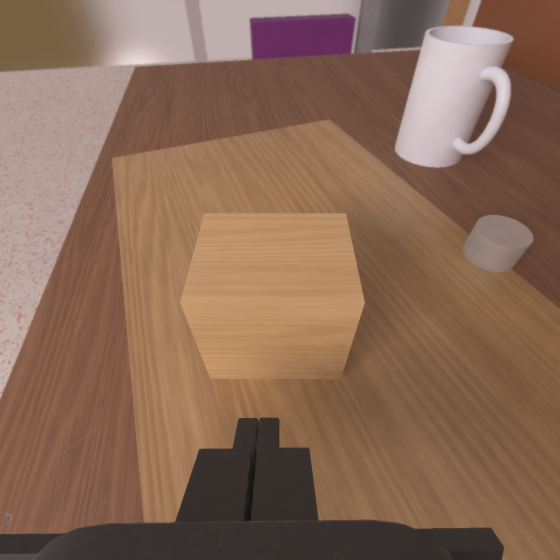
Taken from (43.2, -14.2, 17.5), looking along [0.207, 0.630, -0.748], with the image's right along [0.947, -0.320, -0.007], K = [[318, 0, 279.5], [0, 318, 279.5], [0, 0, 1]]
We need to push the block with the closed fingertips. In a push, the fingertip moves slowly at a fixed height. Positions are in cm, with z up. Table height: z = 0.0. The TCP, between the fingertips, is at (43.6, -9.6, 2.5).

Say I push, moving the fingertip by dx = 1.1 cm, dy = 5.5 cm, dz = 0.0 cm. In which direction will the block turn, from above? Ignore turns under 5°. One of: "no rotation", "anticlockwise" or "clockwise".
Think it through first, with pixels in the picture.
The push goes from (258, 427) to (250, 323).
In the picture, it goes mostly up.
The center of mass is at (275, 299). Projected to the push's height, it's at (275, 311).
The push's line passes left of the center of mass.
Pushing up, left of the center of mass, turns it clockwise.
Answer: clockwise
